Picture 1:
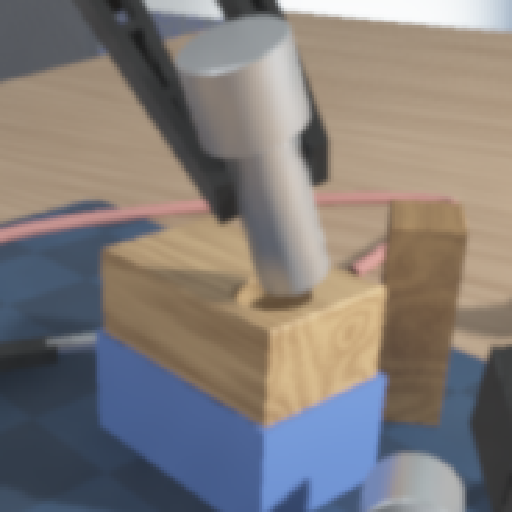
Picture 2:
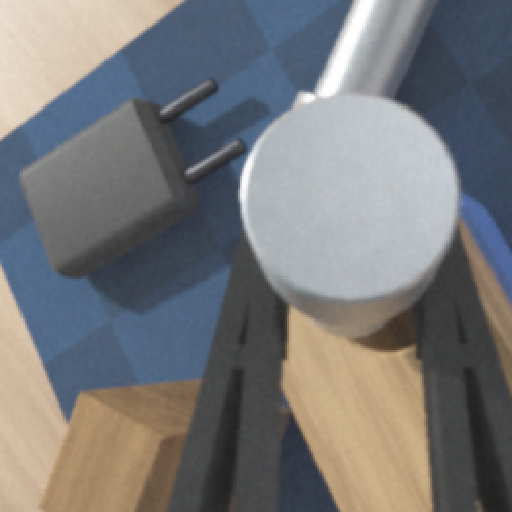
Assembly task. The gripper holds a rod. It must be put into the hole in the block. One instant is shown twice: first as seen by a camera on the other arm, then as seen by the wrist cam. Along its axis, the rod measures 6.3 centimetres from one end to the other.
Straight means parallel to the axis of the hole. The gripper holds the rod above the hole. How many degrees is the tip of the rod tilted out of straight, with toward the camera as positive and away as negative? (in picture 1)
-13°
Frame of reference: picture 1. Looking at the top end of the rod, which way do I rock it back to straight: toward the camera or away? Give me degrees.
Away from the camera, 13°
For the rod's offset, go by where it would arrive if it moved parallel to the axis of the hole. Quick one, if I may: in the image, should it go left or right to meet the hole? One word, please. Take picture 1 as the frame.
left
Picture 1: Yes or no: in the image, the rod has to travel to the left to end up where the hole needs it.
Yes
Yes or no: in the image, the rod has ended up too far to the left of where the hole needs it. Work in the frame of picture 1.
No
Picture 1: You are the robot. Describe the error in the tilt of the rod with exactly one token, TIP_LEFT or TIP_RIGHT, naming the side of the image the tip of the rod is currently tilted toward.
TIP_RIGHT
